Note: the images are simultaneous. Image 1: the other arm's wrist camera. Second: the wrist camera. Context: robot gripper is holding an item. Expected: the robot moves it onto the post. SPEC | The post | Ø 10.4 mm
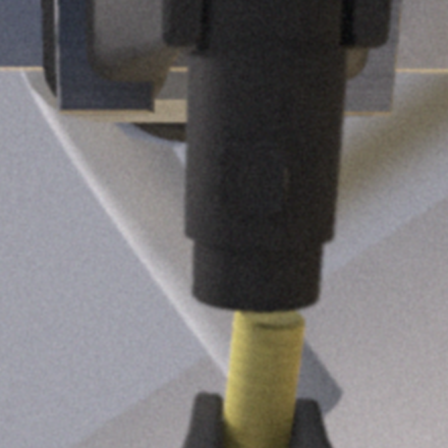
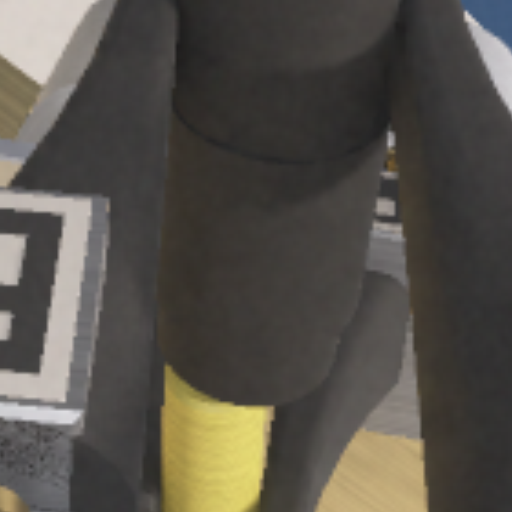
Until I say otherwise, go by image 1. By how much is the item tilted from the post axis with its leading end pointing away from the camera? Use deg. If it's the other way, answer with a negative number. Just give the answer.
-3

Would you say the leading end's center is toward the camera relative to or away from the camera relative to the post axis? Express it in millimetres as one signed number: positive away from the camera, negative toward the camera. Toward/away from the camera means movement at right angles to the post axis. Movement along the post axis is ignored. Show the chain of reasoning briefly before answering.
Image 1: leading end at [255, 297], post at [270, 313]
Image 2: leading end at [245, 336], post at [215, 369]
Let g be the gap along the axis, d the offset away from image 1's camera, and s the offset to the right in image 1
s ≈ -2.5 mm
In image 1 it looks 2.1 mm out along the axis: 0.95 g + 0.31 d = 2.1
In image 2 it looks 3.4 mm out along the axis: 0.7 g - 0.7 d + 0.14 s = 3.4
Solving: g = 3.0 mm, d = -2.4 mm
So: -2.4

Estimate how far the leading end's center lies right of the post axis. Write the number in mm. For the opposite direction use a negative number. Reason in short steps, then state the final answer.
Leading end at [255, 297], post at [270, 313]
Gap along the axis ≈ 3.0 mm
Pushed straight on, it lands at [252, 317]
Its miss has a component of 17.1 px left
Scale that way ≈ 6.99 px/mm
Offset = 17.1 / 6.99 = 2.4 mm
So: -2.4

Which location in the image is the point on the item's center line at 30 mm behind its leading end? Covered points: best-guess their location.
[266, 72]

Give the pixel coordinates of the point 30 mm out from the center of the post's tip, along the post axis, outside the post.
[296, 98]

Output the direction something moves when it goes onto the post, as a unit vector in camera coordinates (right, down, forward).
[-0.05, 0.92, 0.39]

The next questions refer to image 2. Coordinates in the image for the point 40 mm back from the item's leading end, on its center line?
[286, 18]

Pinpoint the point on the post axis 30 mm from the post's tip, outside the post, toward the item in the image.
[226, 130]

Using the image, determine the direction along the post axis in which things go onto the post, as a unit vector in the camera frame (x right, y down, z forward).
[0.02, 0.87, 0.49]

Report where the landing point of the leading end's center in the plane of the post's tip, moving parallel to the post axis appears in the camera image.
[244, 358]

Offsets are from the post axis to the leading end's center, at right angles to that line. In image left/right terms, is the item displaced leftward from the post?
No

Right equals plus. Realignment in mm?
-2.8 mm

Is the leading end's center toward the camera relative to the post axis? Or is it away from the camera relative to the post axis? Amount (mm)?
Away, 1.8 mm

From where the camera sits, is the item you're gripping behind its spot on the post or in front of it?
Behind
